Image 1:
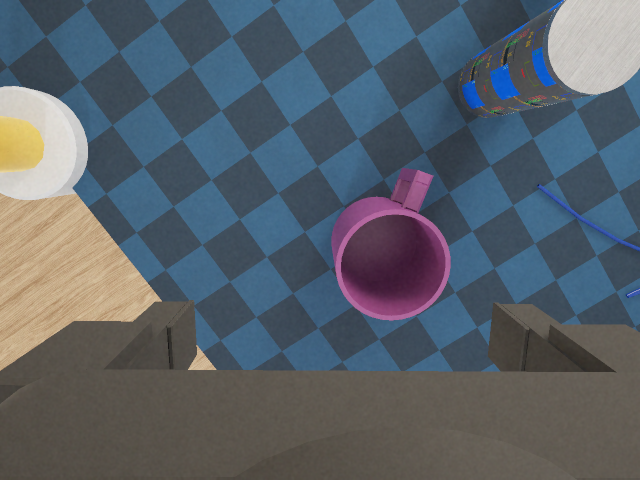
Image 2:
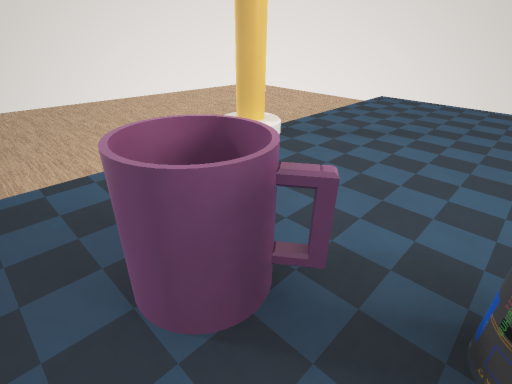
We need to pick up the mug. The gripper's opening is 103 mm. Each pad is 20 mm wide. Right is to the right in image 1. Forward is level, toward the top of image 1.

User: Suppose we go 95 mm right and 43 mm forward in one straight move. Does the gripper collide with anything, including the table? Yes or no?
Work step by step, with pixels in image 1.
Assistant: Path of the gripper's tip: [343, 328] to [632, 206]
Height above the table: 223 mm to 223 mm
Nothing is in the way.
Answer: No
